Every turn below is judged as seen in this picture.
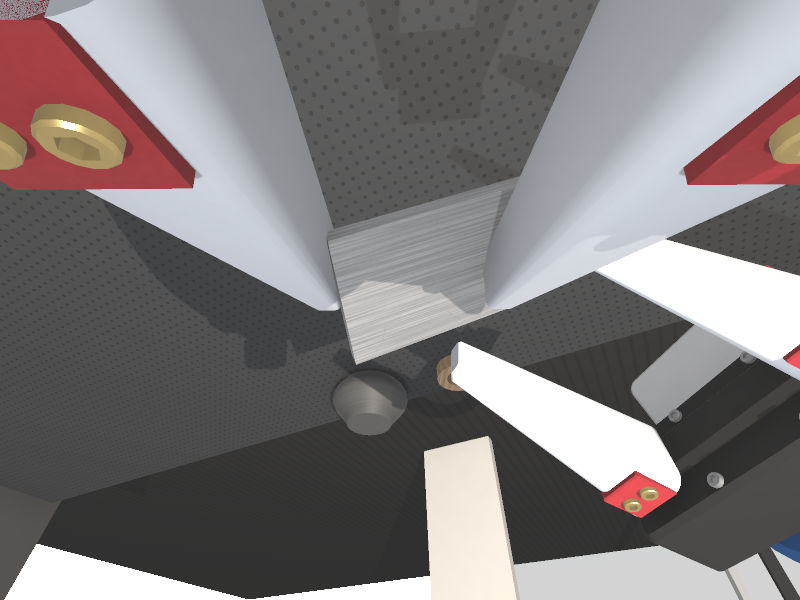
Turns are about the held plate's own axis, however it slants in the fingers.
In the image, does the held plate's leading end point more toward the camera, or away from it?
away
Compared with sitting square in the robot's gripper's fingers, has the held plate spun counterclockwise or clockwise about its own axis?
counterclockwise
